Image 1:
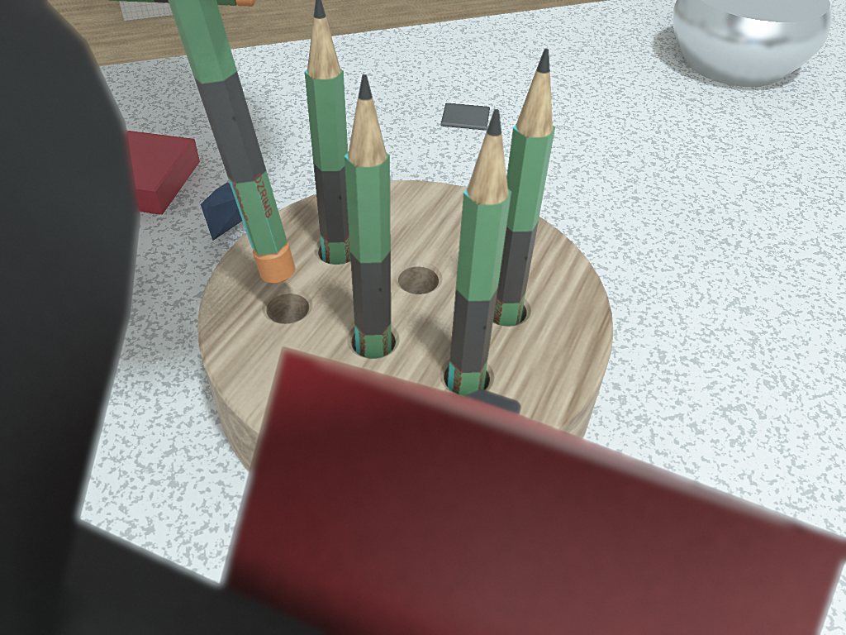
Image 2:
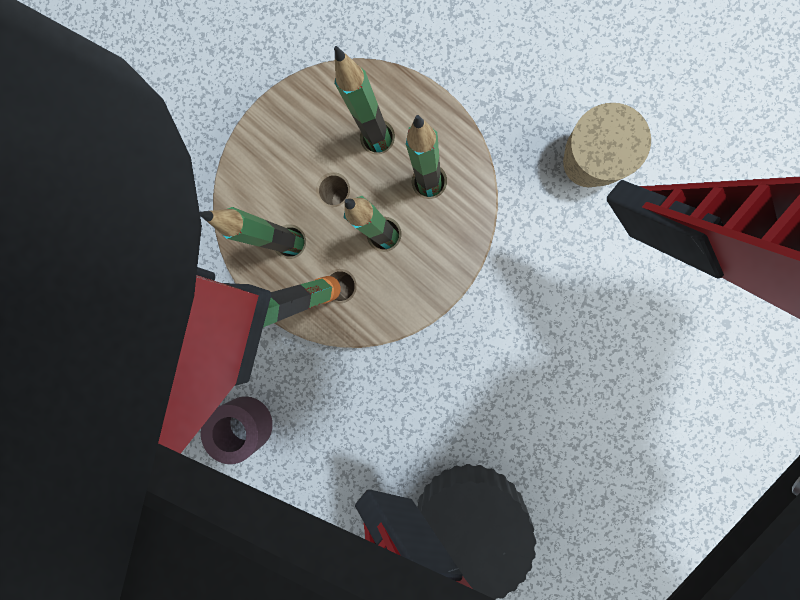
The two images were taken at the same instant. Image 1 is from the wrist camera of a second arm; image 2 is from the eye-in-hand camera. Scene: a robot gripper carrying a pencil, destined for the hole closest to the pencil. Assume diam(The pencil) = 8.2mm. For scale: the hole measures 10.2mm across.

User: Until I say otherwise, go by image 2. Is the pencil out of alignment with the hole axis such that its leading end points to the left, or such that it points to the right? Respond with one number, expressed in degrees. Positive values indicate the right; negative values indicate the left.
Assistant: 5
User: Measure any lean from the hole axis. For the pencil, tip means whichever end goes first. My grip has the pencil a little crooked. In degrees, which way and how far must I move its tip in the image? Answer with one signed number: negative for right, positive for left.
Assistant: 5°
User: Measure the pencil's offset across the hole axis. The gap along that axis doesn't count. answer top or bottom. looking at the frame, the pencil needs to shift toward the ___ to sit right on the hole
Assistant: top
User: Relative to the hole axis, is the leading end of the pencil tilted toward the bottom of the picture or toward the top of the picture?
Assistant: Up
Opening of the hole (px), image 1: (287, 305)
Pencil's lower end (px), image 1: (278, 274)
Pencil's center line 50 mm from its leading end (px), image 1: (212, 65)
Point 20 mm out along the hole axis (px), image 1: (277, 241)
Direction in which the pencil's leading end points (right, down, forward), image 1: [0.12, 0.73, 0.67]
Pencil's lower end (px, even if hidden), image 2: (329, 288)
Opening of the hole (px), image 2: (339, 286)
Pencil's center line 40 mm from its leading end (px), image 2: (278, 305)
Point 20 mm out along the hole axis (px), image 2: (325, 285)
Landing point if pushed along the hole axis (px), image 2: (335, 288)
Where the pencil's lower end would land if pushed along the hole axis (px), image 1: (283, 302)
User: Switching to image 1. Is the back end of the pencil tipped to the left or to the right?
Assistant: left
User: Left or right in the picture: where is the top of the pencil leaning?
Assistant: Left
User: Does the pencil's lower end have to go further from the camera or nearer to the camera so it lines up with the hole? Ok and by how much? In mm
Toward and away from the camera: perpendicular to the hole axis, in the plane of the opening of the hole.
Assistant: Nearer, 1 mm
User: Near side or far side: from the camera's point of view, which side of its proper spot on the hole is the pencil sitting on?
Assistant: Far side
